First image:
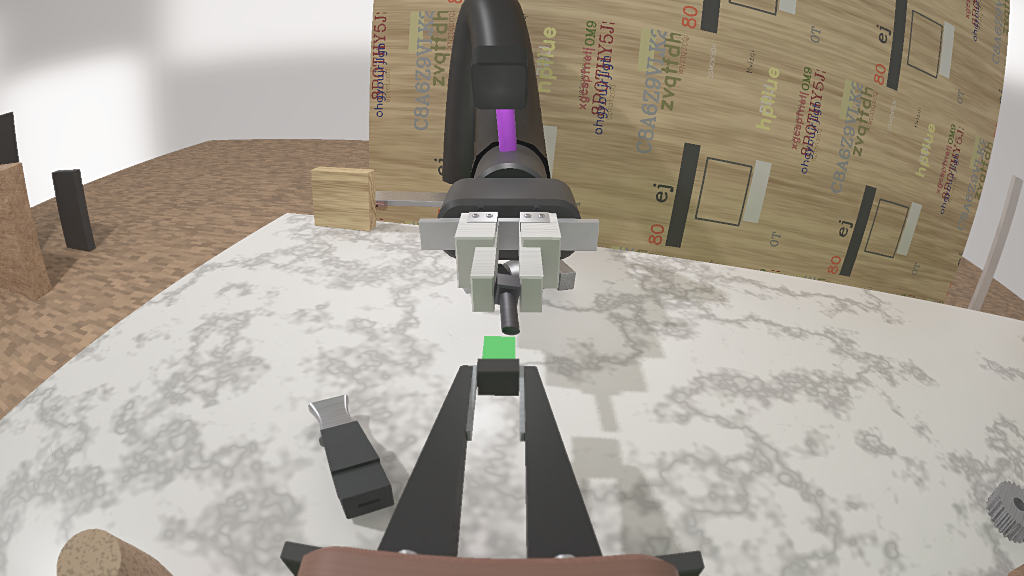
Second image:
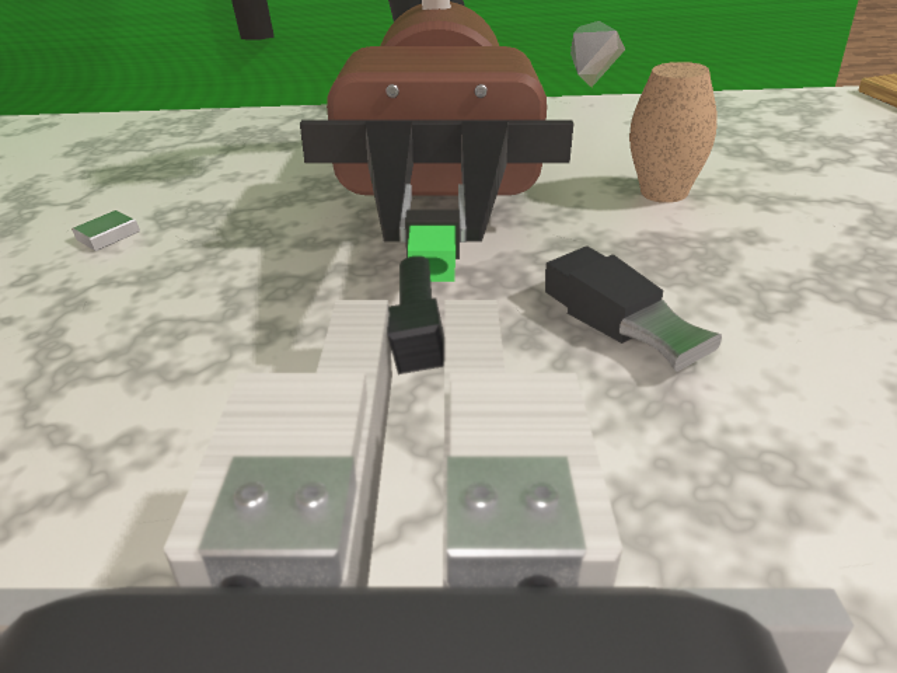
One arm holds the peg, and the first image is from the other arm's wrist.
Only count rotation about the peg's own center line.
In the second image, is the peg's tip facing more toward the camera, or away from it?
away

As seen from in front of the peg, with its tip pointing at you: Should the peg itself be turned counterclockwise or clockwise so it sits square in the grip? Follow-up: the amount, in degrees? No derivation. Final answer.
counterclockwise, 10°

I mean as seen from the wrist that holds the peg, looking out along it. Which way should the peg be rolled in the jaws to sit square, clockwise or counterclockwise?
clockwise
